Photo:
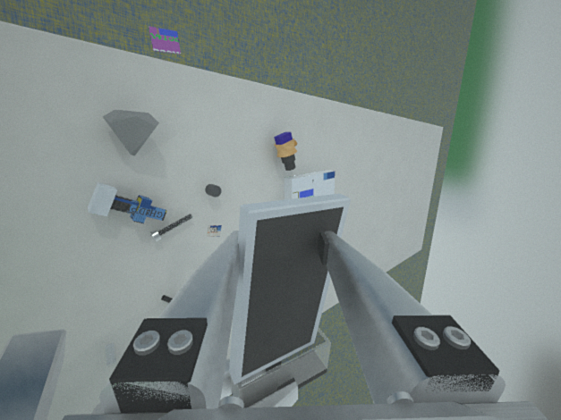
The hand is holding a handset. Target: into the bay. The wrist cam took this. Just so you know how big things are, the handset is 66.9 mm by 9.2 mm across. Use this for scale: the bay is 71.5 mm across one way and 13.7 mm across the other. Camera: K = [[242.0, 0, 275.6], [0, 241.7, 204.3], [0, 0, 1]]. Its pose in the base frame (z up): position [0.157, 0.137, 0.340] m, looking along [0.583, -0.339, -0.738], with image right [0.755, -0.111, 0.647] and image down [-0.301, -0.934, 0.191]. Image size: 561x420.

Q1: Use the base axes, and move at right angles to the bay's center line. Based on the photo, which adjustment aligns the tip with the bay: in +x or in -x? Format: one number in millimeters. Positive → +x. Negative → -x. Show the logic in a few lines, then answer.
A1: Move right ≈ 6.0 mm, along [0.72, -0.14, 0.68]
Move away from the camera ≈ 6.0 mm, along [0.69, 0.02, -0.72]
x: 6.0 × 0.72 + 6.0 × 0.69 = 8.5 mm
Answer: +8.5
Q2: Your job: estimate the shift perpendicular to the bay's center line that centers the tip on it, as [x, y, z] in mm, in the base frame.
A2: [8.4, -0.7, -0.2]
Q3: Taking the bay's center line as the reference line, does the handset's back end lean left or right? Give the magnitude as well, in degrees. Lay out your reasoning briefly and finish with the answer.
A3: Tip at [274, 357]
50 mm back along its center line: [283, 305]
If it were straight, that would be at [276, 303]
The difference has a component of 7.1 px right
At about 1.53 px/mm, that's 7.1 / 1.53 = 4.6 mm
Its back end leans asin(4.6 / 50) = 5° that way, so its tip points left
Answer: Right, 5 degrees
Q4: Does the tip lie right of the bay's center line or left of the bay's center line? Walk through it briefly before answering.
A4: Tip at [274, 357], bay at [283, 352]
Gap along the axis ≈ 2.6 mm
Pushed straight in, it lands at [274, 359]
Its miss has a component of 8.0 px left
Scale that way ≈ 1.34 px/mm
Offset = 8.0 / 1.34 = 6.0 mm
Answer: Left
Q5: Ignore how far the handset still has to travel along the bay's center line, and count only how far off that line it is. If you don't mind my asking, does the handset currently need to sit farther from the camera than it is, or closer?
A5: farther
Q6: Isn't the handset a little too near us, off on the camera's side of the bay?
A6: Yes
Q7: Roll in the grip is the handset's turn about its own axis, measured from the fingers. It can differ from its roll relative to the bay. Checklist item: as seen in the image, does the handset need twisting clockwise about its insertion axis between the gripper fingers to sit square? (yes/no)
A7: Yes
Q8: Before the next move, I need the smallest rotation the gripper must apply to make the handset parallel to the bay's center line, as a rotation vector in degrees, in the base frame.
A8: [-4, 0, 3]
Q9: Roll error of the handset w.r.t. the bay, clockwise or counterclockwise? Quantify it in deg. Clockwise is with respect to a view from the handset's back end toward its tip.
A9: Counterclockwise, 3 degrees
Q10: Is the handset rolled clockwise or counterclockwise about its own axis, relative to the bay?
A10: Counterclockwise
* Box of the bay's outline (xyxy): [234, 328, 326, 383]
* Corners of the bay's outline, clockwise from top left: [234, 365], [315, 328], [326, 340], [241, 383]
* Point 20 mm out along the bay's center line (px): [284, 333]
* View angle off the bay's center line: 37 degrees
